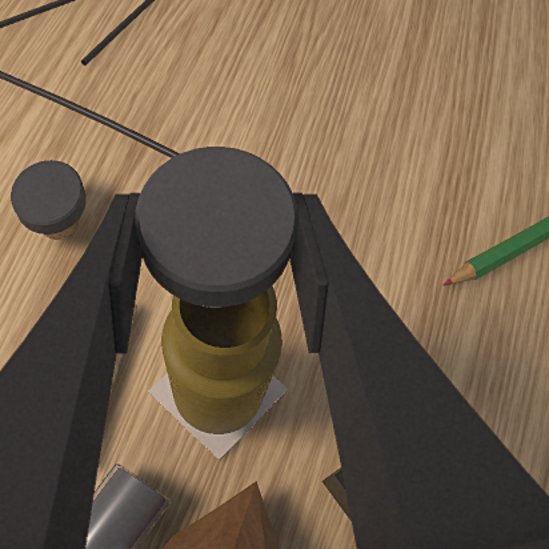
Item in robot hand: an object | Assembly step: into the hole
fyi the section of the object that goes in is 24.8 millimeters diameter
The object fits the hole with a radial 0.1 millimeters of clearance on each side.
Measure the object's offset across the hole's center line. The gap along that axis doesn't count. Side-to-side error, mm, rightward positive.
-2.9 mm
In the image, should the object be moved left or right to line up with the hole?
Right
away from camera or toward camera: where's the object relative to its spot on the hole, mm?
away from camera, 2.8 mm
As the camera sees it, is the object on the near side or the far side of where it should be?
the far side
